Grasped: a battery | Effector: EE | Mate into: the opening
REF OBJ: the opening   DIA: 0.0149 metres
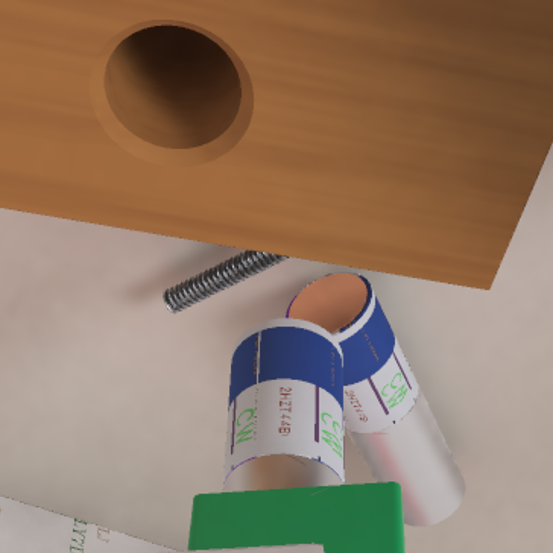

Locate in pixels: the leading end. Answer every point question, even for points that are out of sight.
[287, 357]

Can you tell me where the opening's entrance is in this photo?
[172, 97]

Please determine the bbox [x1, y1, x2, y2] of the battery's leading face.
[231, 316, 342, 396]

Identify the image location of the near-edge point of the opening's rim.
[173, 33]

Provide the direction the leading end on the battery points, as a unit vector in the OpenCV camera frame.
[0.01, -0.80, 0.60]

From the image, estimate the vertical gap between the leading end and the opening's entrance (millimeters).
4.4 mm

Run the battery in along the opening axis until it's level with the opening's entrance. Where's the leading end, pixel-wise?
[288, 334]

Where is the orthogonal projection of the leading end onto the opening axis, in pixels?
[168, 121]

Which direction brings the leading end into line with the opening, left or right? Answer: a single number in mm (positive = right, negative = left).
-15.6

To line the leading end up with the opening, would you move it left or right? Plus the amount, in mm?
Left, 15.6 mm

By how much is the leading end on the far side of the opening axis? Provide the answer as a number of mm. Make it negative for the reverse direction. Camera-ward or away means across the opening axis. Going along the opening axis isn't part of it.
32.9

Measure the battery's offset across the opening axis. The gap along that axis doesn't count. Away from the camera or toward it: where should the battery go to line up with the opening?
Toward it

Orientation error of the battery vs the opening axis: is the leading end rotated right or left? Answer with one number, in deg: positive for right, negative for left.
0

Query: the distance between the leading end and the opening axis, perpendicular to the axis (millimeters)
36.4 mm
